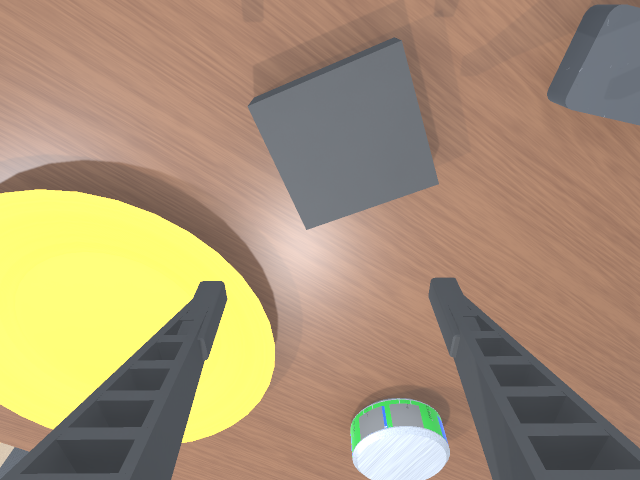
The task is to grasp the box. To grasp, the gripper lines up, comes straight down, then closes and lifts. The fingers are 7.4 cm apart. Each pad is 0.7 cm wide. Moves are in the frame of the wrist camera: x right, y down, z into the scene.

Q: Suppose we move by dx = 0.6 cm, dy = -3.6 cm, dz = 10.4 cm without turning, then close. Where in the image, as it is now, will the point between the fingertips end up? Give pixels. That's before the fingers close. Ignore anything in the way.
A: (334, 211)

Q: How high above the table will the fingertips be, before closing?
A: 0.7 cm

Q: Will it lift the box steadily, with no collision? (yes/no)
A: no
